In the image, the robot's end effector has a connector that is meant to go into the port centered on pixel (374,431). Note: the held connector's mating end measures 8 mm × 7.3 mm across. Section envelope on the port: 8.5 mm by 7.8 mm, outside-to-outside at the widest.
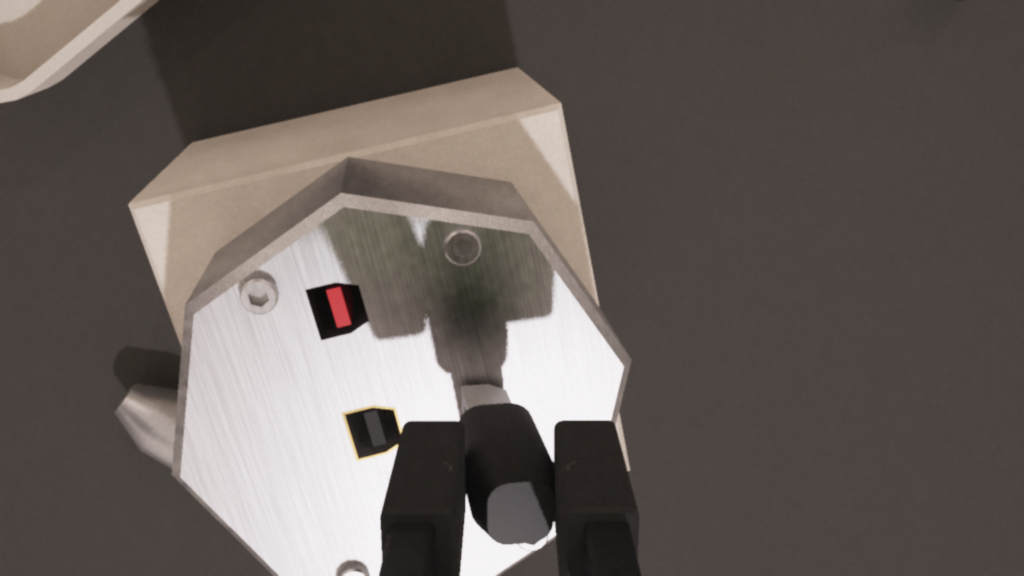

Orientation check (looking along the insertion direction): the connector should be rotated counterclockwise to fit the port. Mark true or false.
True
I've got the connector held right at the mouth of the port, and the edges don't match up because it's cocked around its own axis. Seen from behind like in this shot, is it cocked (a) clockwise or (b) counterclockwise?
a
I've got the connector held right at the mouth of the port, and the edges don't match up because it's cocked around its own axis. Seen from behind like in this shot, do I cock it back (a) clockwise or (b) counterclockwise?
b
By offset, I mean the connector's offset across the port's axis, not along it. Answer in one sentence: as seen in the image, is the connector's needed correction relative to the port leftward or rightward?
Its needed correction is leftward.
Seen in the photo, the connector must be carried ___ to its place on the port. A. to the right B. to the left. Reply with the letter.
B
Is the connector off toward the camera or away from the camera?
toward the camera
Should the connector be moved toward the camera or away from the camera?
away from the camera
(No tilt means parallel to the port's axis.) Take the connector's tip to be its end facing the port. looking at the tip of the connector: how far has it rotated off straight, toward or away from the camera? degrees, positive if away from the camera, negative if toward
+3°
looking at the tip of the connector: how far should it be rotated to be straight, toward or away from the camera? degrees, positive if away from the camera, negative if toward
-3°
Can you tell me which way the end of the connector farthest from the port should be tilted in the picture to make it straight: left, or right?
Left
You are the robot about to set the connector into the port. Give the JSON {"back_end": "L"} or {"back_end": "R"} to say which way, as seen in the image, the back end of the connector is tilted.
{"back_end": "R"}
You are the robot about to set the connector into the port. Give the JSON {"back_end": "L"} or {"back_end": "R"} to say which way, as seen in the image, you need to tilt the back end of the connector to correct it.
{"back_end": "L"}
